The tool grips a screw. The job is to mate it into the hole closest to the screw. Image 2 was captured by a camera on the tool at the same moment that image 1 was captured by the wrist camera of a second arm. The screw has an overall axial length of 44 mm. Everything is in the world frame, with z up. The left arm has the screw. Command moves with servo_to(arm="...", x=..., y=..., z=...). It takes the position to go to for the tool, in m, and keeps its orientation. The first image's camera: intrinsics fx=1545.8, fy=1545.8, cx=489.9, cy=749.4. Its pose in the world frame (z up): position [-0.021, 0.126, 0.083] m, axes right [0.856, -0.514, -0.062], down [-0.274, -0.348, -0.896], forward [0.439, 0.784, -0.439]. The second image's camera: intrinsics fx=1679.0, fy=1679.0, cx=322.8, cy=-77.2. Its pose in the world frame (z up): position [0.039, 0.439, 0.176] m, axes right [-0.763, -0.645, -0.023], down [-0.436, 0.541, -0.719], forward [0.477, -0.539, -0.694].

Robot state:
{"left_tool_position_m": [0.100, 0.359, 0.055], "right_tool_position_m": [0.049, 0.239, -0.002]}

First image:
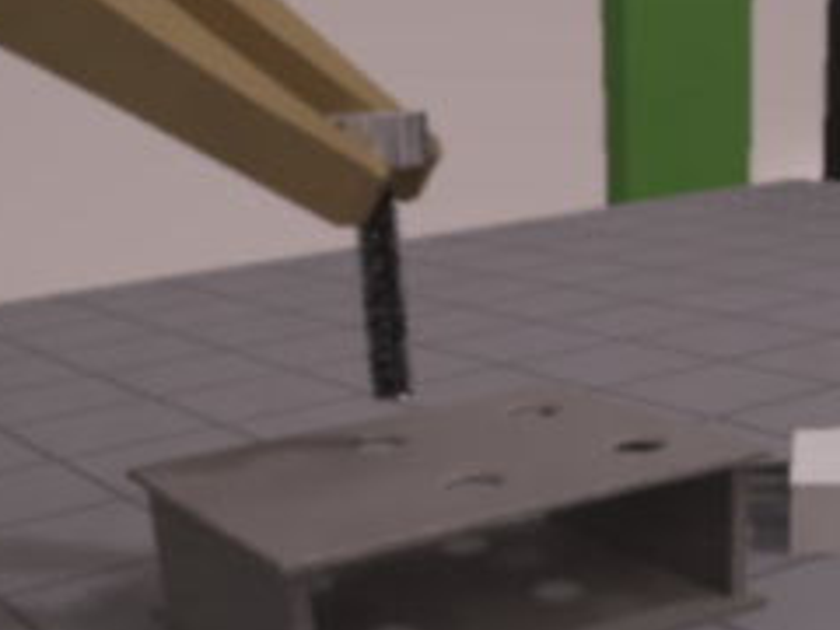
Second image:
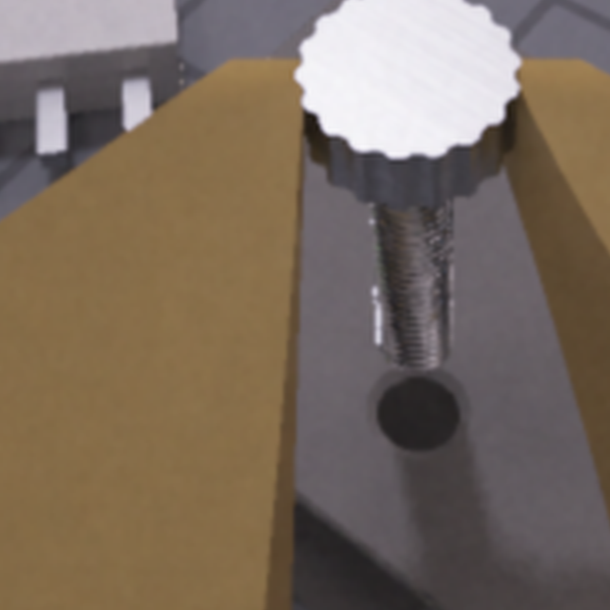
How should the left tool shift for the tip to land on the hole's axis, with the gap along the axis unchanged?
servo_to(arm="left", x=0.098, y=0.361, z=0.055)
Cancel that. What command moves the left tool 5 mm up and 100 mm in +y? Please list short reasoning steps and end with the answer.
Now at [0.100, 0.359, 0.055]
Move by [0.000, 0.100, 0.005]
x: 0.100 + 0.000 = 0.100
y: 0.359 + 0.100 = 0.459
z: 0.055 + 0.005 = 0.060
Answer: servo_to(arm="left", x=0.100, y=0.459, z=0.060)
